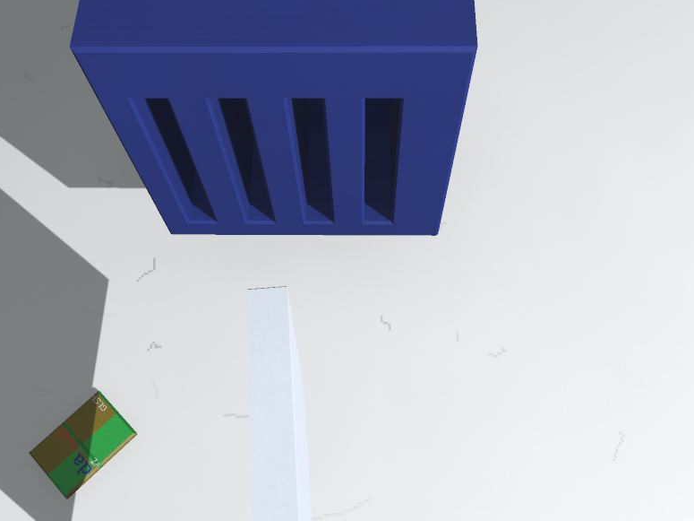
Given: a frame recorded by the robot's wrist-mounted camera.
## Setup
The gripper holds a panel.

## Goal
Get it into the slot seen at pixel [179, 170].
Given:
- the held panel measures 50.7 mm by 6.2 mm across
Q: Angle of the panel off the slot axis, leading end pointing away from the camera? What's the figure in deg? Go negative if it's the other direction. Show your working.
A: Leading end at [280, 348]
20 mm back along its center line: [285, 458]
If it were straight, that would be at [274, 460]
The difference has a component of 2.0 px towards the camera
At about 1.08 px/mm, that's 2.0 / 1.08 = 1.9 mm
Its tail end leans asin(1.9 / 20) = 5° that way, so its leading end points away from the camera
Answer: 5
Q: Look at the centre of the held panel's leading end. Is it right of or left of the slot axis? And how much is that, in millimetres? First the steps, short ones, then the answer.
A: Leading end at [280, 348], slot at [179, 170]
Gap along the axis ≈ 42.9 mm
Pushed straight in, it lands at [291, 148]
Its miss has a component of 109.1 px right
Scale that way ≈ 4.76 px/mm
Offset = 109.1 / 4.76 = 22.9 mm
Answer: 22.9 mm right
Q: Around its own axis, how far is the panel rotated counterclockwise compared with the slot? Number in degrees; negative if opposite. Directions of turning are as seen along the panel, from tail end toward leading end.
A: -1
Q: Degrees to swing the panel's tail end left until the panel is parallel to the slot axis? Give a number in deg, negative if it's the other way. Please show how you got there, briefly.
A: Leading end at [280, 348]
20 mm back along its center line: [285, 458]
If it were straight, that would be at [274, 460]
The difference has a component of 9.5 px right
At about 5.84 px/mm, that's 9.5 / 5.84 = 1.6 mm
Its tail end leans asin(1.6 / 20) = 5° that way, so its leading end points left
Answer: 5
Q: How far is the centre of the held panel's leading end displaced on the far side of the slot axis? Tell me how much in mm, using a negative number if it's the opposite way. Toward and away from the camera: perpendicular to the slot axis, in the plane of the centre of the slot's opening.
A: -14.0
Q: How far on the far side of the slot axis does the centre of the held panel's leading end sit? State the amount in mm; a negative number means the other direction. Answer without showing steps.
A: -14.0
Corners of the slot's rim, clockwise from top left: [131, 100], [166, 100], [215, 222], [189, 222]
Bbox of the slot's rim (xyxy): [131, 100, 215, 222]
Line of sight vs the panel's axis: 68°
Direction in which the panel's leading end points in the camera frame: [-0.08, -0.87, 0.48]
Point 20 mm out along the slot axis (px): [168, 253]
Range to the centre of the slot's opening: 16.7 cm
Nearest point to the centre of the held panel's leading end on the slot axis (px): [155, 360]
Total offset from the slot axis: 26.9 mm
